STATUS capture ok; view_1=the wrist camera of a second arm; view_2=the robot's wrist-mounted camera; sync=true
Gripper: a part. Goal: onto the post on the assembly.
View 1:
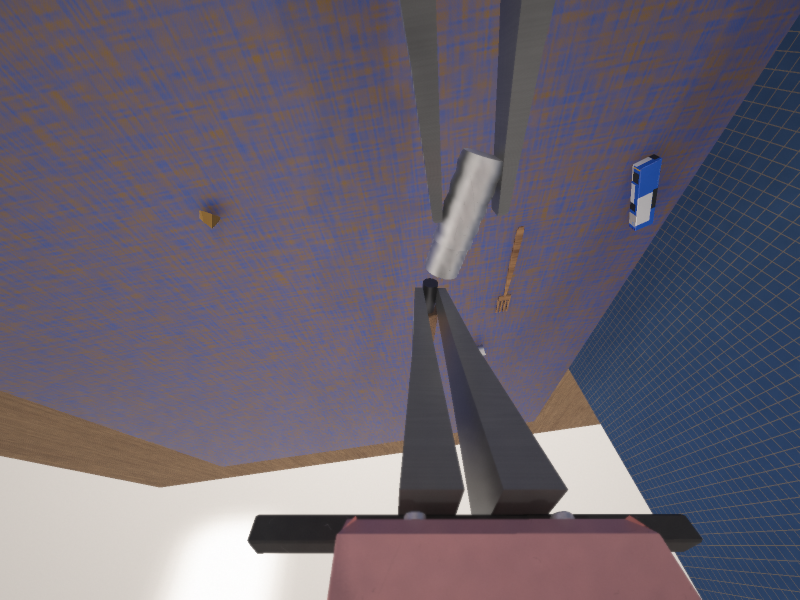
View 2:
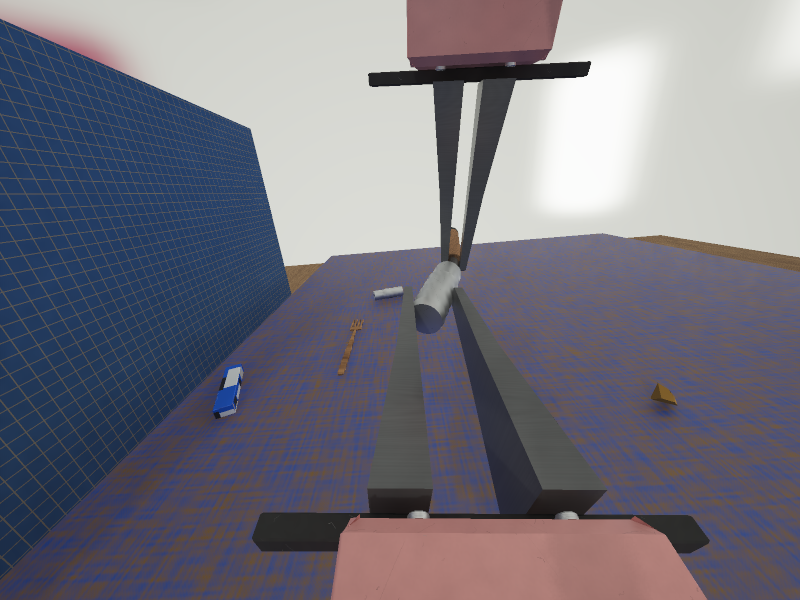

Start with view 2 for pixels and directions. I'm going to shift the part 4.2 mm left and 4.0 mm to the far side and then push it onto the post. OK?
No. That move goes the wrong way. Swing the part's tail end 12° right and 3° to the near side, pivoting on its leading end. Shift the part 4.2 mm right and 4.0 mm to the far side. Then guide it straight on.
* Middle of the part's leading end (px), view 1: (441, 269)
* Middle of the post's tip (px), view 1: (430, 282)
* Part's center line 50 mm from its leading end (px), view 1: (474, 181)
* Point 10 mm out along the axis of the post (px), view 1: (432, 269)
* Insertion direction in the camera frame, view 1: [-0.02, 0.75, 0.66]
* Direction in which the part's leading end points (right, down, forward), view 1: [-0.23, 0.77, 0.59]
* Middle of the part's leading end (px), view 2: (447, 273)
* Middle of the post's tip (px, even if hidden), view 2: (453, 272)
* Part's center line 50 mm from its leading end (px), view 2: (430, 308)
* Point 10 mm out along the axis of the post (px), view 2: (453, 277)
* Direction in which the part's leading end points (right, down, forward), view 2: [0.35, -0.50, 0.79]
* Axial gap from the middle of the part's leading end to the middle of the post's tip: 12.3 mm
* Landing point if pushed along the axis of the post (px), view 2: (447, 267)
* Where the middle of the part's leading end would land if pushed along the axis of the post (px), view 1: (438, 286)
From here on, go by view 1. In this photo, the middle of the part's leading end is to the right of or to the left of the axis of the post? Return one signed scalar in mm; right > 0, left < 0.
5.2
